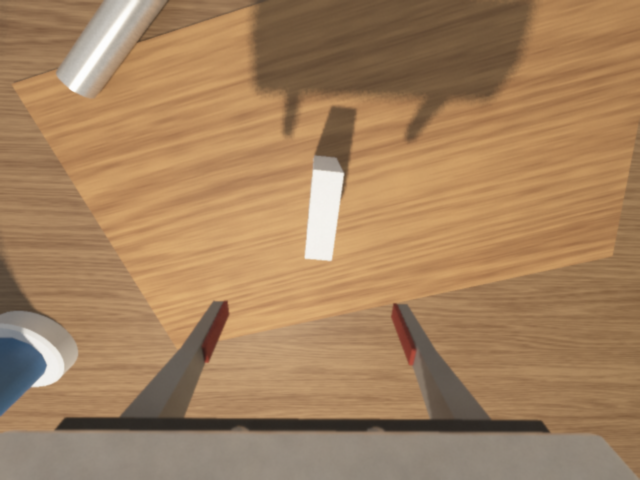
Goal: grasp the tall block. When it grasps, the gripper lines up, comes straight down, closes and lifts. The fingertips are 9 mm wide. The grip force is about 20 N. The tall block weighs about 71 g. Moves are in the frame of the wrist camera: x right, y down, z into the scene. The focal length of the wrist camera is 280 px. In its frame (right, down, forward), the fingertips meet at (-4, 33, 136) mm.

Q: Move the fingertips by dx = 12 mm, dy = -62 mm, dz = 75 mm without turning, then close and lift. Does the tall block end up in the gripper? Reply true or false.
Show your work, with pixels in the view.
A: Open fingertips: (277, 200) and (381, 203)
Their height above the table: 39 mm
Way in: clear.
The fingers overlap it by 28 mm from their tips.
Width at the pads: 21 mm
Once gripped, the pads press on it head-on.
Weight: about 71 g
Center of mass: (322, 203), 3 mm horizontally from the middle of where it's gripped
The pads can hold that.
Answer: true
